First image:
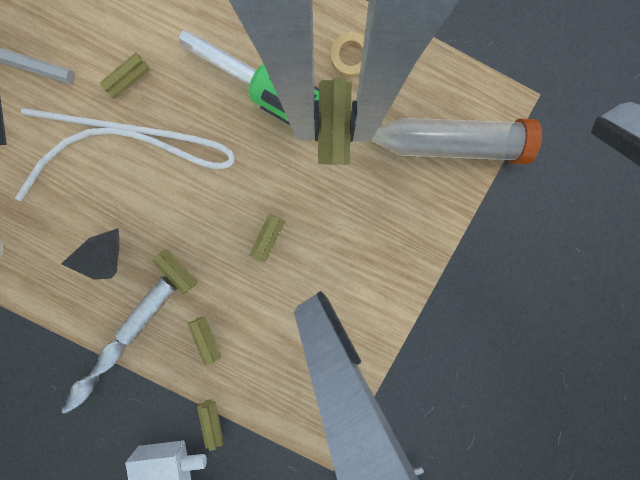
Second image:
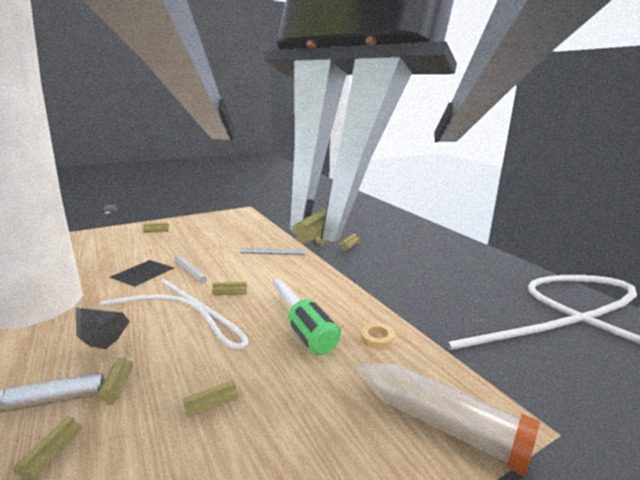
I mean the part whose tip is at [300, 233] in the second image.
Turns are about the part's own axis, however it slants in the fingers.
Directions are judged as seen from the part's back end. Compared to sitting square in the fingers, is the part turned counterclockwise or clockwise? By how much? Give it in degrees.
Counterclockwise, 15°

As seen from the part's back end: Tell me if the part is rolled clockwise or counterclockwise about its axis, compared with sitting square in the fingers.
Counterclockwise
